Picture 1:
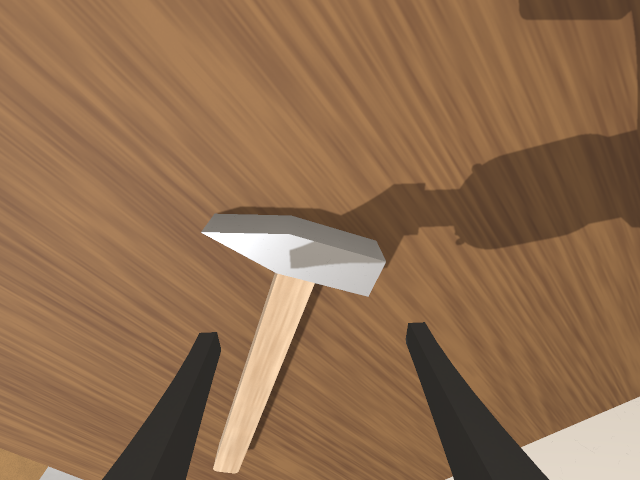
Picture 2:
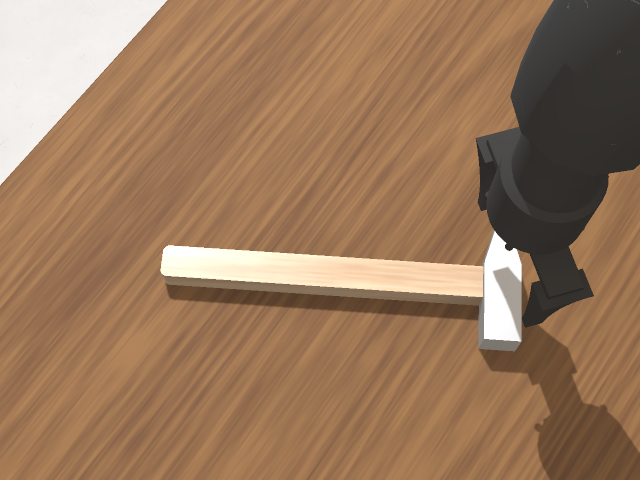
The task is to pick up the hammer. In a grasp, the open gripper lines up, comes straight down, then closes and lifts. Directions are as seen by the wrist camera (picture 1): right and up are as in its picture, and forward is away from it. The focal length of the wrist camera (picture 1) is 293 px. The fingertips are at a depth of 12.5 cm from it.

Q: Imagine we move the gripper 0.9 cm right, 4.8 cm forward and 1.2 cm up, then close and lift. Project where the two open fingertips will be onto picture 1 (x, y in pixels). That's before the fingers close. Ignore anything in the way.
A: [262, 292] and [397, 286]

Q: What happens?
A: The fingers miss it, and close on air.
